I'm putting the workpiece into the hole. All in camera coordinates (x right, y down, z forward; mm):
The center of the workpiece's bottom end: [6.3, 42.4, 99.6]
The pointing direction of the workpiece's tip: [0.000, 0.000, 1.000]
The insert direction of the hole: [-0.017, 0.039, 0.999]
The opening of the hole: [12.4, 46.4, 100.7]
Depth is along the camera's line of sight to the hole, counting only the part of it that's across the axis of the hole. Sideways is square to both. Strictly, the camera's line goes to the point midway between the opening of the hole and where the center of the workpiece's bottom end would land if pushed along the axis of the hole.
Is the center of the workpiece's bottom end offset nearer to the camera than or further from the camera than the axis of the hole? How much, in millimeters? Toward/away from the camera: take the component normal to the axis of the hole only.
nearer, 5.5 mm
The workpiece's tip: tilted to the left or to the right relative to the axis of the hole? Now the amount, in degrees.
right, 1°
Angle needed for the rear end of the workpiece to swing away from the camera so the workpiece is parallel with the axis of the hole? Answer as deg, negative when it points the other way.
-2
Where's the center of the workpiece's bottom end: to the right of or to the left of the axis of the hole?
left
